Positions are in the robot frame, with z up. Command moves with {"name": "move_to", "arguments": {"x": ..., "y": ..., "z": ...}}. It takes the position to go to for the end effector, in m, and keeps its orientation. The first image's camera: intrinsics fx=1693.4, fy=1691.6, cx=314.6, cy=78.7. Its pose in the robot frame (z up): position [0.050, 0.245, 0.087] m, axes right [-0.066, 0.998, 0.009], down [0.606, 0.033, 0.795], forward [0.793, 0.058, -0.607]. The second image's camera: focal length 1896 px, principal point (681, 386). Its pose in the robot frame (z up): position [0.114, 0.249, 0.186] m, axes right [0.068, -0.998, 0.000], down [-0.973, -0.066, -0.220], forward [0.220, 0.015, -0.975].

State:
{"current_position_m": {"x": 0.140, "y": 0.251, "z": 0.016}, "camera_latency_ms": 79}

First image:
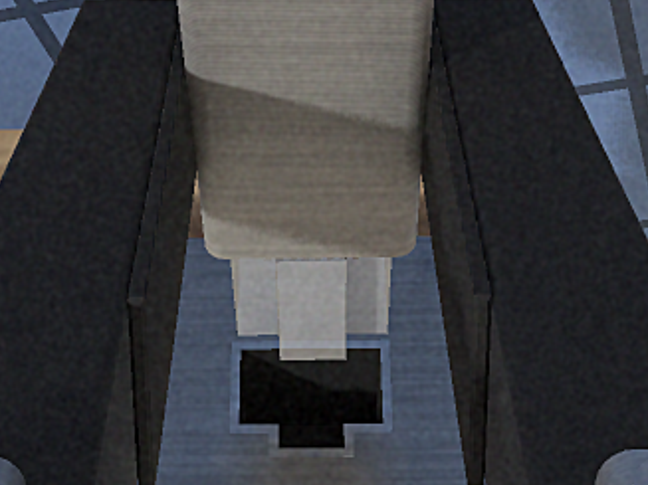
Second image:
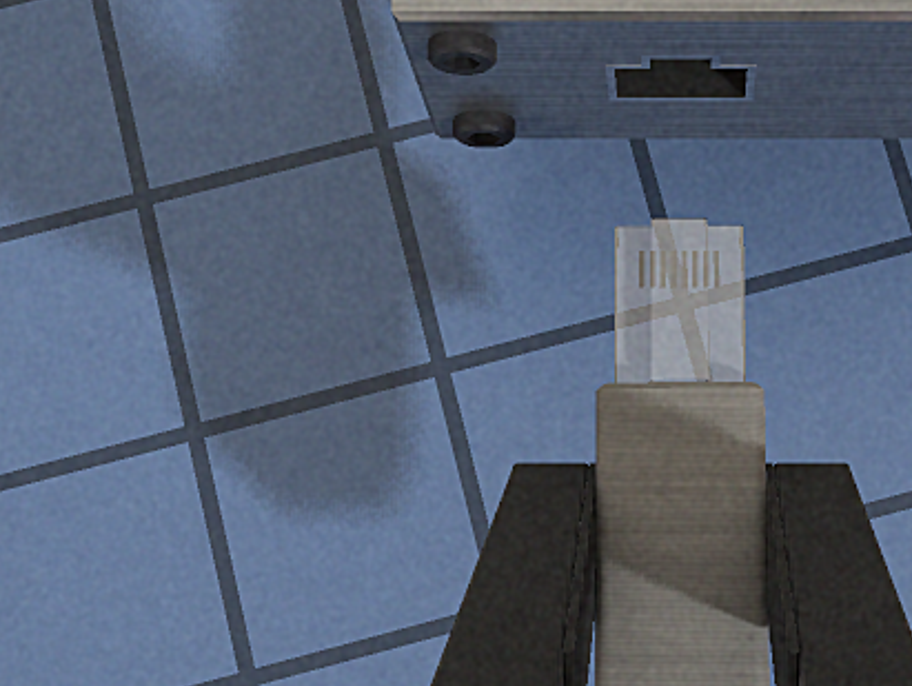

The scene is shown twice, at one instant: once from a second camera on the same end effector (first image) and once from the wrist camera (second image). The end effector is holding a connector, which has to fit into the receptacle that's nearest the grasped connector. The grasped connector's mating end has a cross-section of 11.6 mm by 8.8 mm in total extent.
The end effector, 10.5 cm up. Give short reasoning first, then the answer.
Now at {"x": 0.140, "y": 0.251, "z": 0.016}
Move by {"x": 0.000, "y": 0.000, "z": 0.105}
x: 0.140 + 0.000 = 0.140
y: 0.251 + 0.000 = 0.251
z: 0.016 + 0.105 = 0.121
=> {"name": "move_to", "arguments": {"x": 0.140, "y": 0.251, "z": 0.121}}
